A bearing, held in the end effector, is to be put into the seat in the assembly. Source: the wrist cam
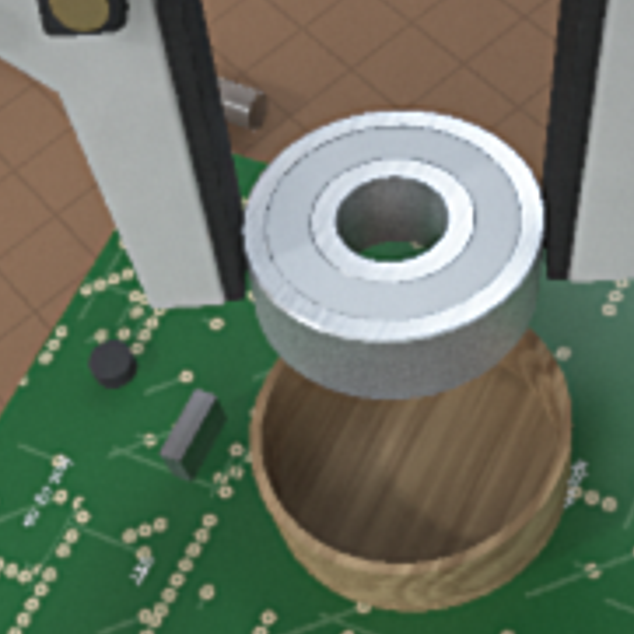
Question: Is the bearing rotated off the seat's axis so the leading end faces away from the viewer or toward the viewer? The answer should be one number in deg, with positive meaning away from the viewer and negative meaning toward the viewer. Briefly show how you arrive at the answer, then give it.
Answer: If it were straight, the bearing would be seen about 37° from end-on
It's seen about 41° from end-on
Its top leans 41 - 37 = 4° away from the viewer, so its leading end points toward the viewer
So: -4

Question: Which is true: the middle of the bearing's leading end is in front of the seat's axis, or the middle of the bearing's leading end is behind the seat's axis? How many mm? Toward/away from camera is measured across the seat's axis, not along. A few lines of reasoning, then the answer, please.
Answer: Leading end at (395, 282), seat at (407, 425)
Gap along the axis ≈ 2.2 mm
Pushed straight in, it lands at (397, 294)
Its miss has a component of 129.6 px away from the viewer
Scale that way ≈ 7.51 px/mm
Offset = 129.6 / 7.51 = 17.3 mm
So: behind, 17.3 mm

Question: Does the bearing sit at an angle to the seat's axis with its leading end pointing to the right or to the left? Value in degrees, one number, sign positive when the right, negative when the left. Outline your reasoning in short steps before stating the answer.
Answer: Leading end at (395, 282)
10 mm back along its center line: (392, 218)
If it were straight, that would be at (383, 225)
The difference has a component of 9.8 px to the right
At about 9.4 px/mm, that's 9.8 / 9.4 = 1.0 mm
Its top leans asin(1.0 / 10) = 6° that way, so its leading end points to the left
So: -6
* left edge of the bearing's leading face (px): (255, 305)
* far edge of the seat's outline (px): (381, 302)
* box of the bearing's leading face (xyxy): [255, 177, 538, 399]
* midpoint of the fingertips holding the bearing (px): (394, 255)
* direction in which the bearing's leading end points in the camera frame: [0.06, 0.43, 0.90]
